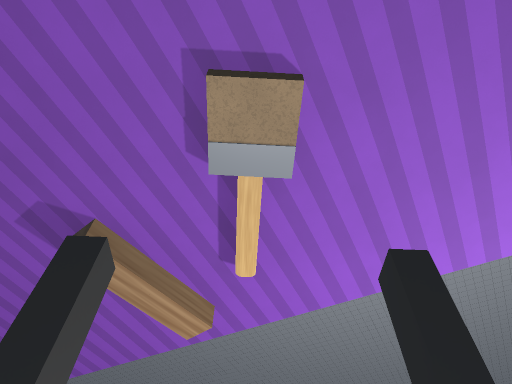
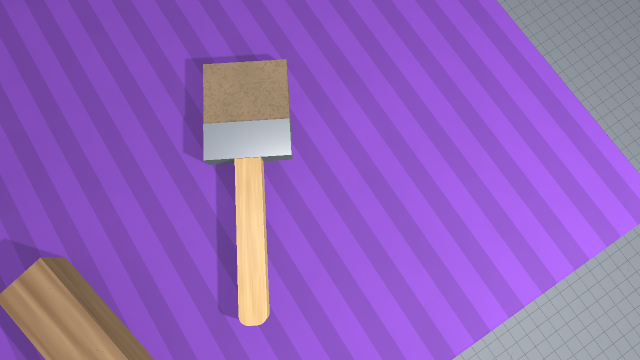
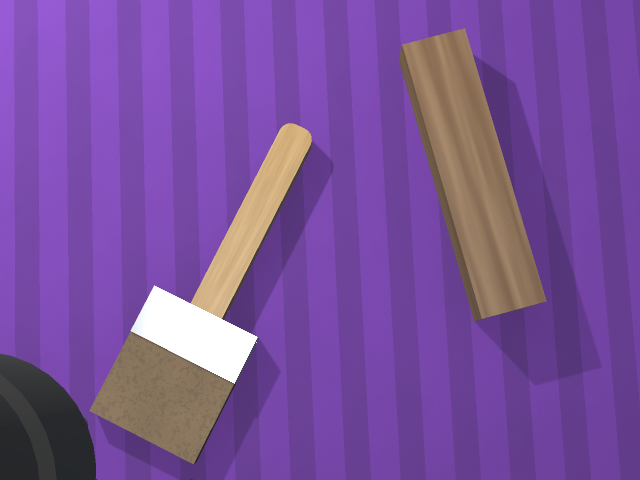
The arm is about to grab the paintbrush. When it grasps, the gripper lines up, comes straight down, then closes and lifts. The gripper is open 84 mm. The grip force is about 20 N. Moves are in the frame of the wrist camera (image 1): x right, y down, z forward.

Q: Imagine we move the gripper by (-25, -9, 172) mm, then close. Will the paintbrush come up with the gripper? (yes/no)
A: yes

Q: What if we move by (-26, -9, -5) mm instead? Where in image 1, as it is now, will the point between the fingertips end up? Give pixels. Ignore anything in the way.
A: (158, 230)

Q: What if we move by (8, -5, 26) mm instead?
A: (270, 231)

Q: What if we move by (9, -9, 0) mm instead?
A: (277, 228)

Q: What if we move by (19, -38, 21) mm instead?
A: (300, 144)
